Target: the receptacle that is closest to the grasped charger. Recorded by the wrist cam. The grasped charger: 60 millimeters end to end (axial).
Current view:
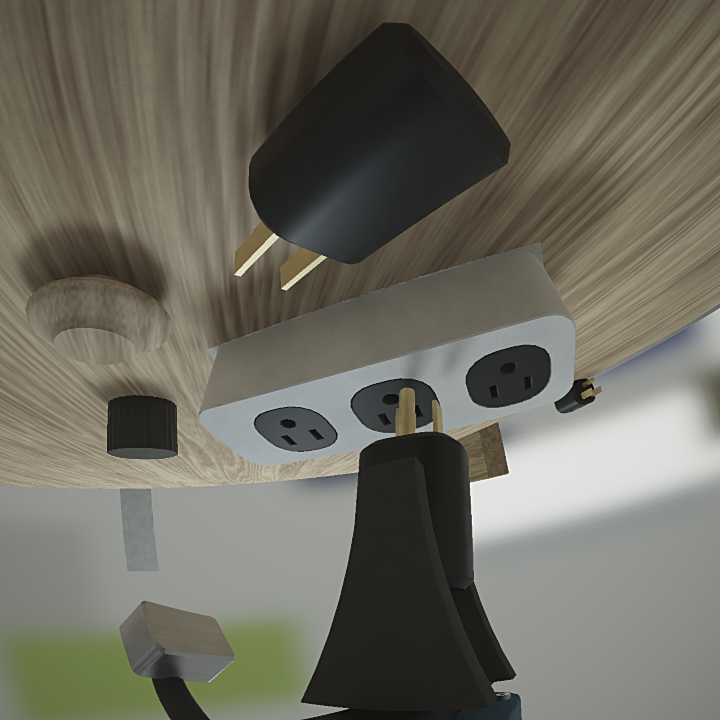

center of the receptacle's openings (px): (396,408)
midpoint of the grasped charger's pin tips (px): (413,400)
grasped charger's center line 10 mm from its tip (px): (414,427)
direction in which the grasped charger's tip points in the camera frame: [0.06, -0.78, 0.62]
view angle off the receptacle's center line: 55°
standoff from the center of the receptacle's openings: 0.0049 m
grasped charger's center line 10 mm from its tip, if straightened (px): (416,426)
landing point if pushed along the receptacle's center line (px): (412,388)
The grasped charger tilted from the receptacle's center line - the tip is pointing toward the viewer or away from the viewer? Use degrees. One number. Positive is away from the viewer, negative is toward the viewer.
-3
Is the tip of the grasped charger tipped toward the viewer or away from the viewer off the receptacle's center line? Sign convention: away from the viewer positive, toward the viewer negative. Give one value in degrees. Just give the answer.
-3
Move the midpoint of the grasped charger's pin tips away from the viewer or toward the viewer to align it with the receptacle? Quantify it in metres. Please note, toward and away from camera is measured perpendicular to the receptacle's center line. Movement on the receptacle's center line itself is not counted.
0.0109 m away
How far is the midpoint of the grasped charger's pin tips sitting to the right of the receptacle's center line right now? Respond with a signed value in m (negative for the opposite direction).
0.0061
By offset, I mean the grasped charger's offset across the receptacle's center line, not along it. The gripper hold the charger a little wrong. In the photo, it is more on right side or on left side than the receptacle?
Right side
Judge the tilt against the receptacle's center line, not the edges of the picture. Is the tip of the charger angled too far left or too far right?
Too far right
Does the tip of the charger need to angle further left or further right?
Further left
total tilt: 5°
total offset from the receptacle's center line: 0.0125 m
